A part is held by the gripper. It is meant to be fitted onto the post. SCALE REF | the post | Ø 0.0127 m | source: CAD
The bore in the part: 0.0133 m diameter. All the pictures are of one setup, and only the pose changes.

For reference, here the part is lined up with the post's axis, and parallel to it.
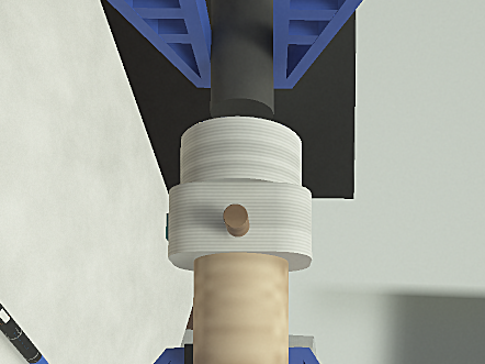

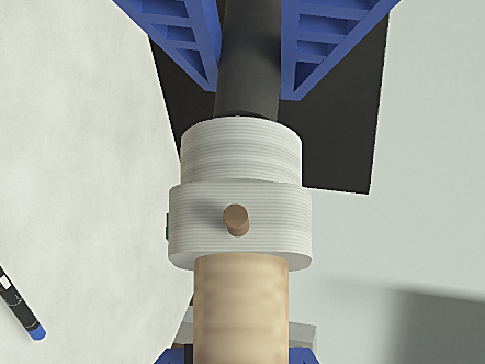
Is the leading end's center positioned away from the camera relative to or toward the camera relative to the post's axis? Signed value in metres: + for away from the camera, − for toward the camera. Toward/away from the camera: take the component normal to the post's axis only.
-0.0002
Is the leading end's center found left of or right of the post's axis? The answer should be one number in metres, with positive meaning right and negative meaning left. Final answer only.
-0.0001
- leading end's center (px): (241, 144)
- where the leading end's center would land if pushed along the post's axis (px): (244, 124)

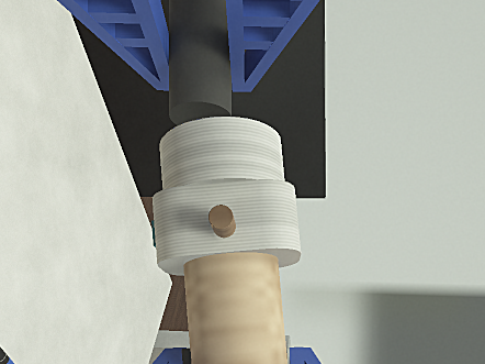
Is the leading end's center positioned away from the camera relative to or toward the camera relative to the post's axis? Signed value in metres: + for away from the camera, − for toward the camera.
-0.0029
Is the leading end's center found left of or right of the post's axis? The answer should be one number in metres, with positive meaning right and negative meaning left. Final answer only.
0.0040
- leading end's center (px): (221, 144)
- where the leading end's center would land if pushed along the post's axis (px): (220, 111)

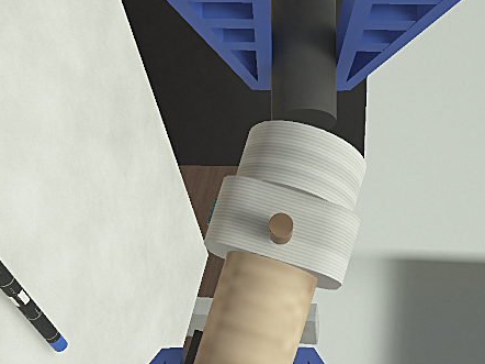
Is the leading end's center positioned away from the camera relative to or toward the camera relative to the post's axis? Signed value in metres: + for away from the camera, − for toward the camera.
0.0014
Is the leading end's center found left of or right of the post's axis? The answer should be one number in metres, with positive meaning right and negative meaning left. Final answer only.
0.0008
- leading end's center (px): (307, 151)
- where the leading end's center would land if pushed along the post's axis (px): (307, 125)

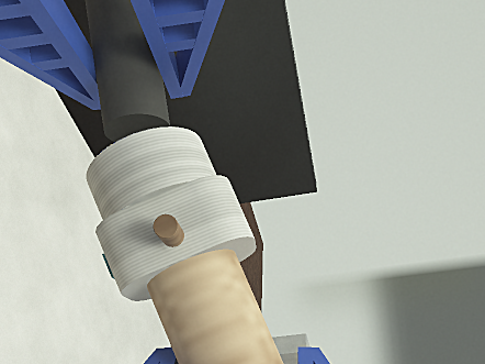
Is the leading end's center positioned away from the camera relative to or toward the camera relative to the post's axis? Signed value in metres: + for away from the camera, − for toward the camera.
0.0025
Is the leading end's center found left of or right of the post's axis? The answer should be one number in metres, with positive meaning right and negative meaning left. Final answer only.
0.0006
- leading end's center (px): (145, 162)
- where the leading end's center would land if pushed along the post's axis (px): (141, 136)

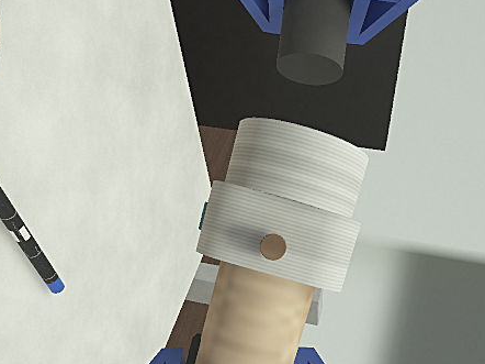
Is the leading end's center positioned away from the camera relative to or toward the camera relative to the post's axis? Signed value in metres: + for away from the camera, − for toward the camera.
-0.0056
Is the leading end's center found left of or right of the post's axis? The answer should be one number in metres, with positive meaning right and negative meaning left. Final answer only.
0.0007
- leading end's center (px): (304, 141)
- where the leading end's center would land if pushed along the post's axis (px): (315, 55)

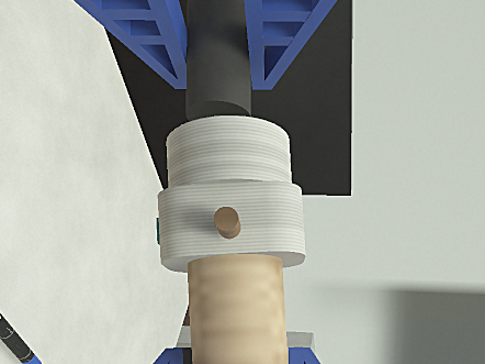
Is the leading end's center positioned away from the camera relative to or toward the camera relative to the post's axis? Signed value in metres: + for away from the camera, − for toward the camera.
-0.0003
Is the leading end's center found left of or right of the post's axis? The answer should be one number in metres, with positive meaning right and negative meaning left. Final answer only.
0.0020
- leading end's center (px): (228, 142)
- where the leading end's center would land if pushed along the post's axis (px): (228, 116)

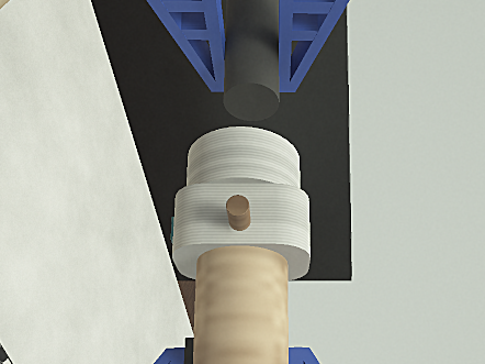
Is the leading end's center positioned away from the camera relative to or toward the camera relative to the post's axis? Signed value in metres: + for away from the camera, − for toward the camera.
-0.0016
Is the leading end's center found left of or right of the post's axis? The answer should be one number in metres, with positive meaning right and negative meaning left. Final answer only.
-0.0014
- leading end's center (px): (244, 161)
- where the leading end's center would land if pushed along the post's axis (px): (245, 97)
